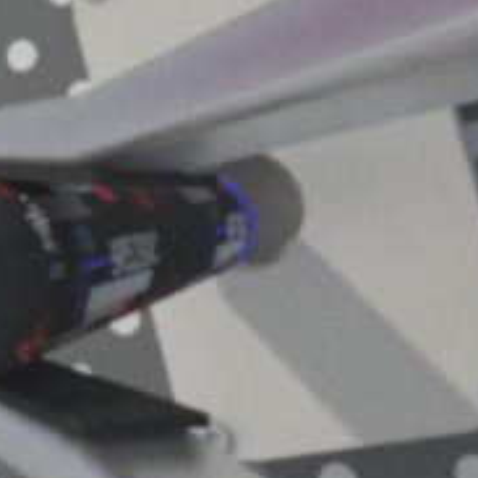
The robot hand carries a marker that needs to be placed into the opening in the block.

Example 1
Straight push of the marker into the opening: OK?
No. Swing the marker's back end 3.8° to the left, pivoting on its leading end. Move the marker 4 mm to the right and 2 mm toward the top of the picture. Then slide it straight in.
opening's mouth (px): (239, 210)
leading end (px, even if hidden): (204, 223)
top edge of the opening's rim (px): (238, 149)
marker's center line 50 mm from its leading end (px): (140, 238)
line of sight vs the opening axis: 12.3°
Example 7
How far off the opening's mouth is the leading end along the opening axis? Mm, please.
Hard to tell from nearly end-on: probably 4 to 28 mm. A look from the side would settle it.
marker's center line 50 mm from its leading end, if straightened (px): (116, 236)
